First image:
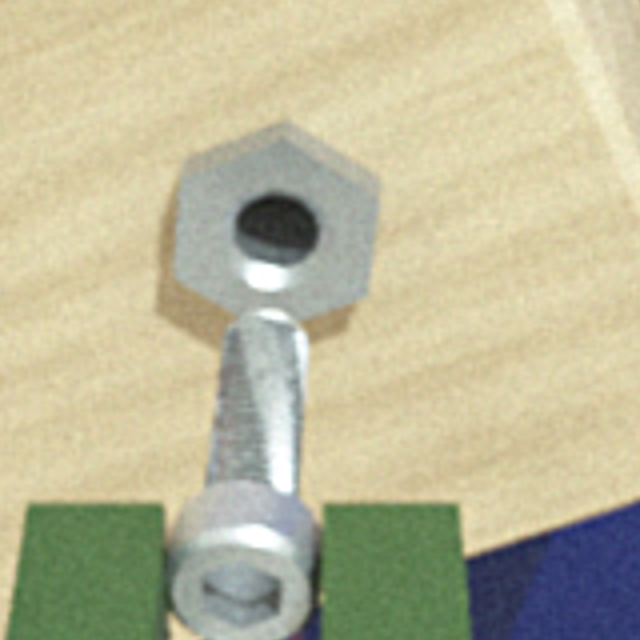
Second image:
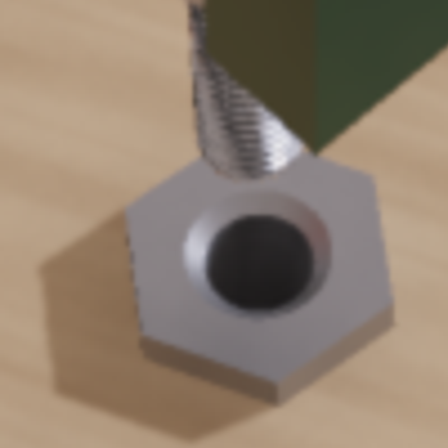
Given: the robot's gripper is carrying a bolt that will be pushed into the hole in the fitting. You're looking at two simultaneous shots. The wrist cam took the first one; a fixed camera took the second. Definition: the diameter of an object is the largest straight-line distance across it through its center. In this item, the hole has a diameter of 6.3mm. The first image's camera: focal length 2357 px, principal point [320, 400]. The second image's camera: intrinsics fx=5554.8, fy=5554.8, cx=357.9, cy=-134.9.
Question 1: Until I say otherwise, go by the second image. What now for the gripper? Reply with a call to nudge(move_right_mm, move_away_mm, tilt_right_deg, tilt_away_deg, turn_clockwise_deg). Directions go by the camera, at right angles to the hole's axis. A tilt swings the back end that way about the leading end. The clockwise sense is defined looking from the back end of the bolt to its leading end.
nudge(0.1, 0.1, 0, 0, 0)
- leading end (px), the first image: [265, 345]
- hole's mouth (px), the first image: [275, 238]
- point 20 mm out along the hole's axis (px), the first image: [259, 399]
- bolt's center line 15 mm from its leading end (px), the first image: [252, 480]
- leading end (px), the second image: [250, 138]
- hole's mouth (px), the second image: [258, 254]
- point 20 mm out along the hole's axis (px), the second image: [248, 76]
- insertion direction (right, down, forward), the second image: [0.01, 0.54, 0.84]
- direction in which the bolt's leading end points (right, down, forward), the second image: [0.01, 0.54, 0.84]
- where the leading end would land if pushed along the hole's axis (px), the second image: [257, 255]
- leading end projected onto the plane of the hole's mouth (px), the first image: [276, 240]
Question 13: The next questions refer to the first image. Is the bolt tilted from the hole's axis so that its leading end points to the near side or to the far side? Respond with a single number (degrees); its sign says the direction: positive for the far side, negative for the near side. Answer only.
0
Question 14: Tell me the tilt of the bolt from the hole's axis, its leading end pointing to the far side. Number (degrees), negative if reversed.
0
